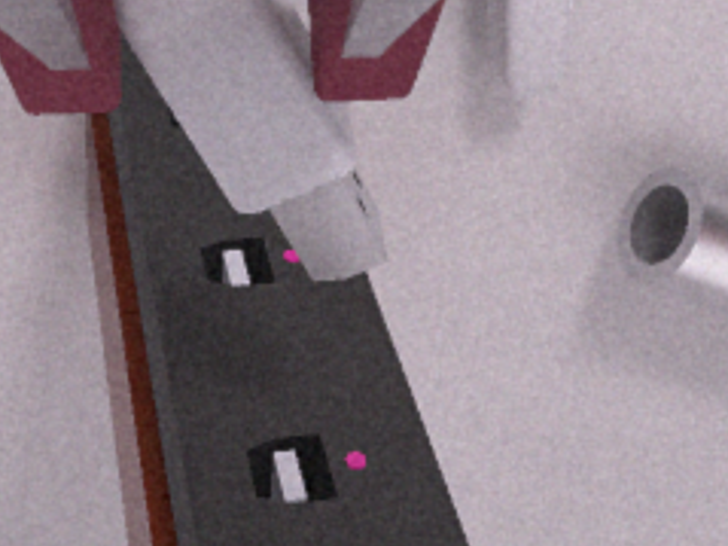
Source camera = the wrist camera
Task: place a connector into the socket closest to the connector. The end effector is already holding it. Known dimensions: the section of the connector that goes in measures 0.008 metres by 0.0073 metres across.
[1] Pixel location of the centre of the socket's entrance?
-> (290, 469)

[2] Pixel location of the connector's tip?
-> (347, 248)

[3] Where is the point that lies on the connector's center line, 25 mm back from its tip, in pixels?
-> (230, 50)

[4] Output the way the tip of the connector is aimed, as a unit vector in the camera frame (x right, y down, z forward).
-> [0.43, 0.75, 0.50]

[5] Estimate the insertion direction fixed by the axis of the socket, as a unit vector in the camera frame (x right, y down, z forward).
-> [-0.04, 0.87, 0.49]

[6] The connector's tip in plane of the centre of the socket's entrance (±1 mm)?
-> no

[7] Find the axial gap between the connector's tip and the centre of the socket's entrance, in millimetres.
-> 26.1 mm

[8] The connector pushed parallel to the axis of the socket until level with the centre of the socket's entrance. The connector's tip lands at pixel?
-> (329, 452)

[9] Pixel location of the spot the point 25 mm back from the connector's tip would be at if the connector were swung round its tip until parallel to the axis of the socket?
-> (368, 15)

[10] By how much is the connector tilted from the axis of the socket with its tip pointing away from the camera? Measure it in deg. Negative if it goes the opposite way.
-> 7

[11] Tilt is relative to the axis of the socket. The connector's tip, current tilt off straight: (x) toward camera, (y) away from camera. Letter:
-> y

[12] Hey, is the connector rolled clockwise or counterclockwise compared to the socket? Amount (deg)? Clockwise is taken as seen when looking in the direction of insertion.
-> clockwise, 7 degrees

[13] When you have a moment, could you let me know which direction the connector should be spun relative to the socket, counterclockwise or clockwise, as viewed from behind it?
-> Counterclockwise

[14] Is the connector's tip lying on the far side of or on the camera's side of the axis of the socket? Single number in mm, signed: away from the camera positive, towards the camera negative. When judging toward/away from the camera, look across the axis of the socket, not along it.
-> 2.8

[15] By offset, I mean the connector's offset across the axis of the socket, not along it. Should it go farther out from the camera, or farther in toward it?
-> Farther in toward the camera, 2.8 mm.

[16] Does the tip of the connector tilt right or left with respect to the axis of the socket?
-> right

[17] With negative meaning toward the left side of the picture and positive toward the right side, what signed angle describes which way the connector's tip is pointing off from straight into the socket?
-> +27°
